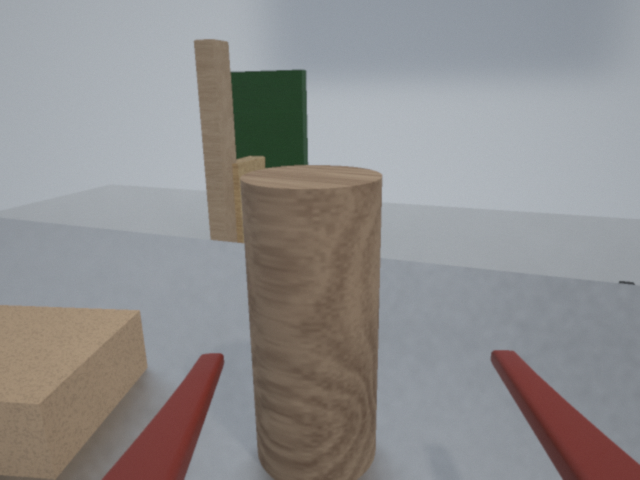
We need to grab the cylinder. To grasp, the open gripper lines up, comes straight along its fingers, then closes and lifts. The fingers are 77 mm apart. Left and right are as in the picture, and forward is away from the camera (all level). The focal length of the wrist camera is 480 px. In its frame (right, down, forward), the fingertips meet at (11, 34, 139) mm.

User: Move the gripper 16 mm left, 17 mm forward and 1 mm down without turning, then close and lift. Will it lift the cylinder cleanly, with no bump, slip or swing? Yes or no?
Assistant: Yes

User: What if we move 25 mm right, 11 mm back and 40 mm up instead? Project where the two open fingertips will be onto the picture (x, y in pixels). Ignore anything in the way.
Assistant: (306, 239) and (625, 235)

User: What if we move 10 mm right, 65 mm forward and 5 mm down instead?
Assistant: (277, 287) and (460, 285)
